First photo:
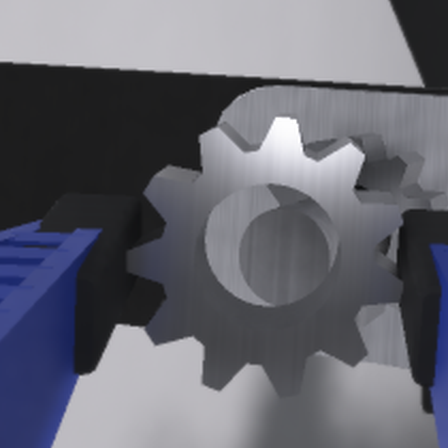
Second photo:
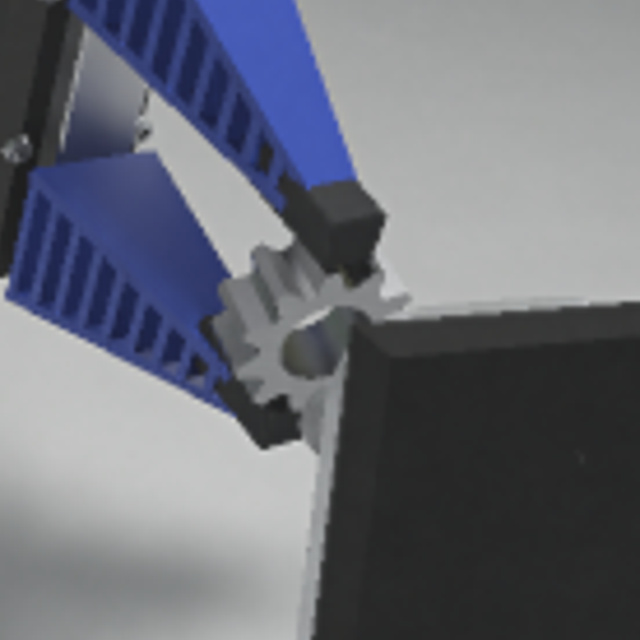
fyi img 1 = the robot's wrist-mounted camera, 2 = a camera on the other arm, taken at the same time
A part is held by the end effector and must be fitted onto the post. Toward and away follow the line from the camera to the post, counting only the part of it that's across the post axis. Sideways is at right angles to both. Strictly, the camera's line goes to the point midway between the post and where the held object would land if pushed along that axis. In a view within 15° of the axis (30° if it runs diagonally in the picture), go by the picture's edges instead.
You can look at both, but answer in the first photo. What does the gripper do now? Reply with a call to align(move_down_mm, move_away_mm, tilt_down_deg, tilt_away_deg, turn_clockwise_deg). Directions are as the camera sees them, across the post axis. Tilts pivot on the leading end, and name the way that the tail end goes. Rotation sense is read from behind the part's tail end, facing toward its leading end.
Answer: align(2.6, 6.3, -9, 19, 0)
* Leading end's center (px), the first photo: (272, 239)
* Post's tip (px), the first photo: (283, 257)
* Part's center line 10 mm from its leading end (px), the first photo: (268, 254)
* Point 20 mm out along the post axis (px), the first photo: (218, 285)
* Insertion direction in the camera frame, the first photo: [0.28, 0.06, 0.96]
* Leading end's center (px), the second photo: (326, 343)
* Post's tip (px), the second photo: (340, 416)
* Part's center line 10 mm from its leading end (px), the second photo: (303, 300)
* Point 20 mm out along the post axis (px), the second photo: (283, 362)
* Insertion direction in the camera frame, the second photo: [0.53, 0.38, -0.76]
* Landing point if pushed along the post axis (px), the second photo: (374, 384)
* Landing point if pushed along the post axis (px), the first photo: (318, 222)
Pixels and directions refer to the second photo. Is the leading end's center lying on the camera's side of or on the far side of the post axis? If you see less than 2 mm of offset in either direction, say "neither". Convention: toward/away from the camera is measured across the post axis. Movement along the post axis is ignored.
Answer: neither
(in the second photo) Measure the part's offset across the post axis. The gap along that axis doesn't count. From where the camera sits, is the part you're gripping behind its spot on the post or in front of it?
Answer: Behind
